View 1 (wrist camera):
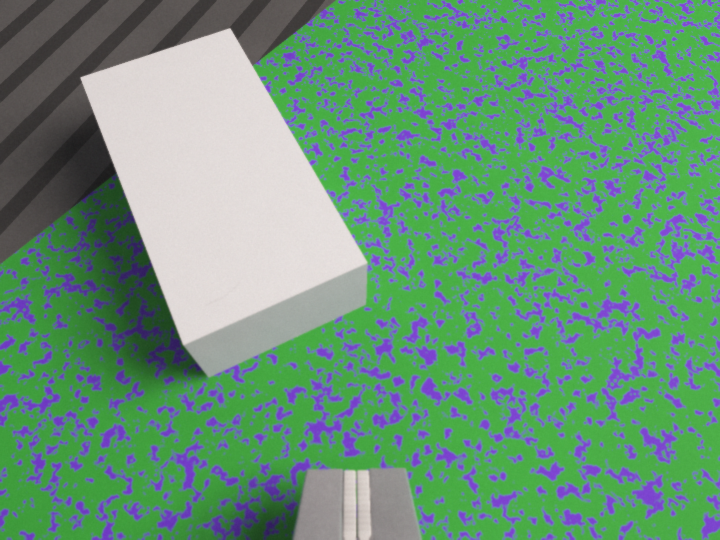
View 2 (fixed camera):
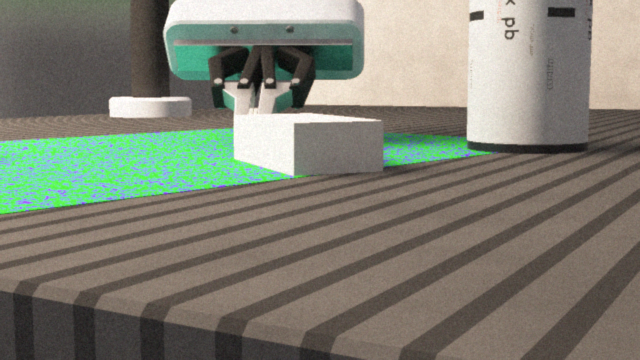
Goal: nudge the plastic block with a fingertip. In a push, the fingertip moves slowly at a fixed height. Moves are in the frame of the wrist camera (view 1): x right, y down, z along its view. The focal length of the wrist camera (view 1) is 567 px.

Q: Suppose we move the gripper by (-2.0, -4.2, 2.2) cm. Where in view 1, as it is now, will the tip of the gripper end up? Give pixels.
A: (273, 277)

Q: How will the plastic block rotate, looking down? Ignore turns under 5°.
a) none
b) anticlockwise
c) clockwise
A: a

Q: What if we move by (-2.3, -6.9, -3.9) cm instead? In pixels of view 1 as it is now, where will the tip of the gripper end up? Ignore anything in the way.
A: (178, 74)

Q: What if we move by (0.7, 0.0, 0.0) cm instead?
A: (394, 492)

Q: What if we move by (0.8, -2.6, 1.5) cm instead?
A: (392, 351)
